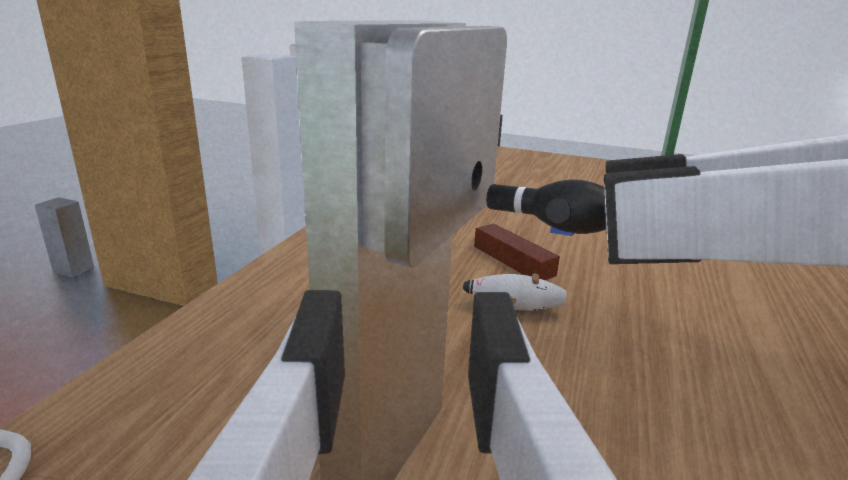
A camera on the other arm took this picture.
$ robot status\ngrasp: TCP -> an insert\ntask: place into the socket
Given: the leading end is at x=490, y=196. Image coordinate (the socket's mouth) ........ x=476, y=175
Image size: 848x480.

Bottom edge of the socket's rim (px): x=474, y=190
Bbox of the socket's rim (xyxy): [471, 160, 482, 190]
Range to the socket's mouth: 17.0 cm
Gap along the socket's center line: 3 mm
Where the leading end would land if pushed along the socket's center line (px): x=482, y=194
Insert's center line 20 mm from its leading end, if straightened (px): x=549, y=207
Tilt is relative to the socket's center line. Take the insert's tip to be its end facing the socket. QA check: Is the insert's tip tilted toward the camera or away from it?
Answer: The tip is tilted 4° away from the camera.
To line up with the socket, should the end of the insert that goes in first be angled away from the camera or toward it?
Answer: toward
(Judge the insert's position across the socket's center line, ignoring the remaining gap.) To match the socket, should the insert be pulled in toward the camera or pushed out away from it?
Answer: Pulled in
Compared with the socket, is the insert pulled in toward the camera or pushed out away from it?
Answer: Pushed out
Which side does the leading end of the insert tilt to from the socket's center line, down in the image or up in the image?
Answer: Down
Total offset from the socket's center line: 11 mm
